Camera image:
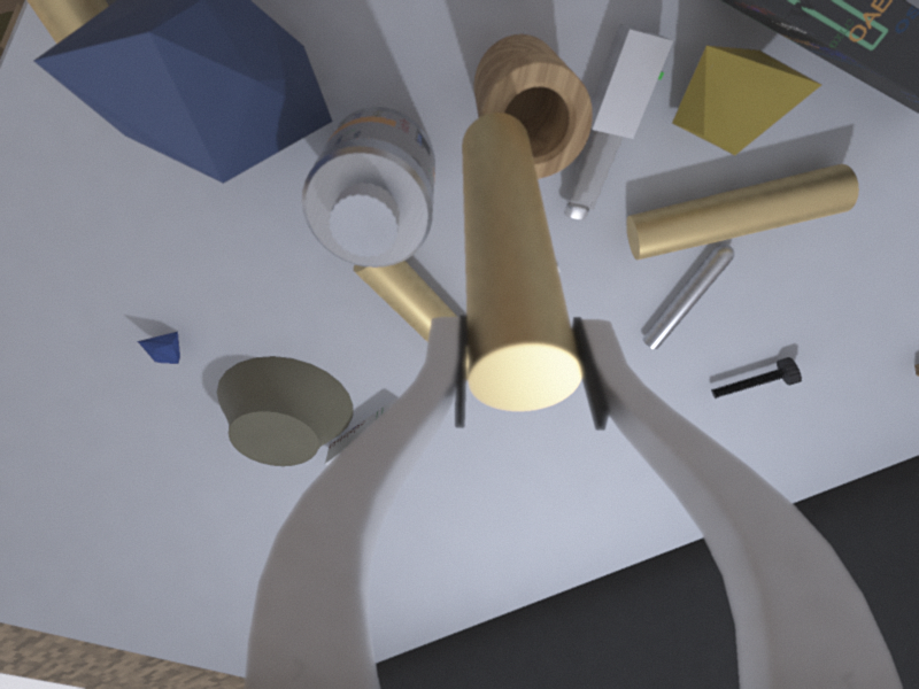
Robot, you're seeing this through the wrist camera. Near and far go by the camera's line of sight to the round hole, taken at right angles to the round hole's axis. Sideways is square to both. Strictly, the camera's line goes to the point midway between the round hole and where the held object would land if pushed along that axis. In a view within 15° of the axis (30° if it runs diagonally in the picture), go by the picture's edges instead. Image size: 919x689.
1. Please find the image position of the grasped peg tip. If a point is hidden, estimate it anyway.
(495, 146)
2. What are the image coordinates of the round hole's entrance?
(536, 125)
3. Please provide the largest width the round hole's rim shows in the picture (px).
74 px
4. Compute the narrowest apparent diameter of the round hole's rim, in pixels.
66 px
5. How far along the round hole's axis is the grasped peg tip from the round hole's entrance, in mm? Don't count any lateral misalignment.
3.3 mm
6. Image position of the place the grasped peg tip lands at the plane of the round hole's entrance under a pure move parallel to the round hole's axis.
(494, 143)
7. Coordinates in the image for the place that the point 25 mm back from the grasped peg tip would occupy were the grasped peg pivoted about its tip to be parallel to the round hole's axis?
(500, 171)
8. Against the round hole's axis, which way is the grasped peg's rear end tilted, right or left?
left
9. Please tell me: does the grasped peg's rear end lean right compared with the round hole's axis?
no
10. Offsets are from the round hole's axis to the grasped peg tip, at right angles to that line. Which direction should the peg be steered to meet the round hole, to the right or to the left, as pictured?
It should be steered to the right.
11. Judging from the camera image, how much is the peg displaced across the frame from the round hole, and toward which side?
16.7 mm toward the left
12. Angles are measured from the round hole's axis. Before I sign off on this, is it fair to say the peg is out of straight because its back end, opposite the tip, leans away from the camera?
Yes
